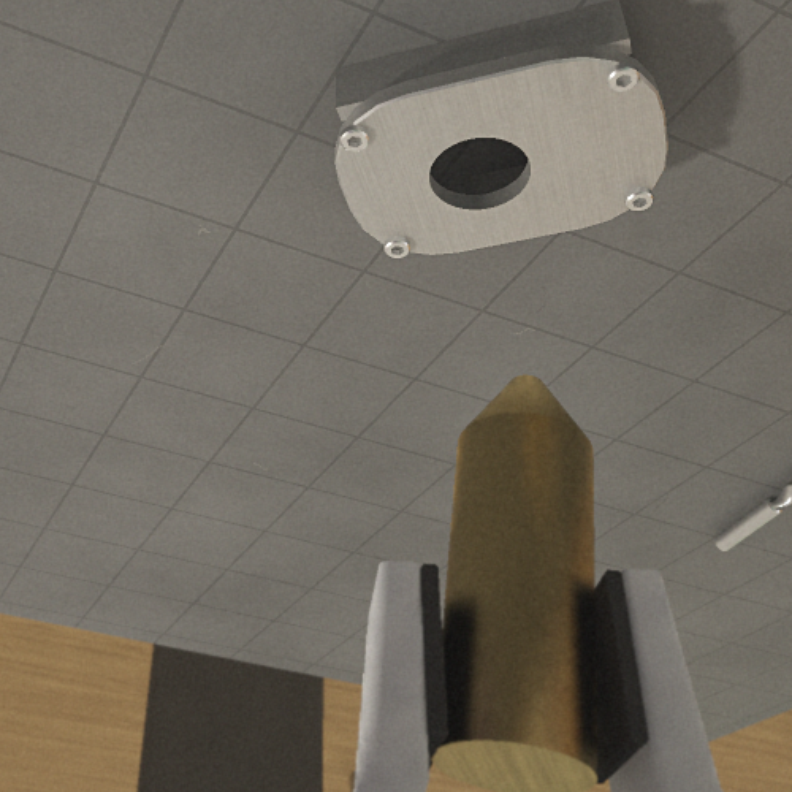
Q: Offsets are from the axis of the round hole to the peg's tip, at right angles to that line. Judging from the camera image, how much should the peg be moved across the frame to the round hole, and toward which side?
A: 2.8 mm toward the left
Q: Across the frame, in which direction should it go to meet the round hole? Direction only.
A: left
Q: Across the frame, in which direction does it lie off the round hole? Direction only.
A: right
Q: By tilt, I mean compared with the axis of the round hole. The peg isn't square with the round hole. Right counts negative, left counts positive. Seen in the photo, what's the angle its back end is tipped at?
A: 8°
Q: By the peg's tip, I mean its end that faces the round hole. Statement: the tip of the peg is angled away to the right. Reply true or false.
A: true
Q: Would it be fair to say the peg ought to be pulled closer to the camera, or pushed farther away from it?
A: pushed
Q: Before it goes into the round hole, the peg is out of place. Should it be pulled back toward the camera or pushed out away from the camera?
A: Pushed out
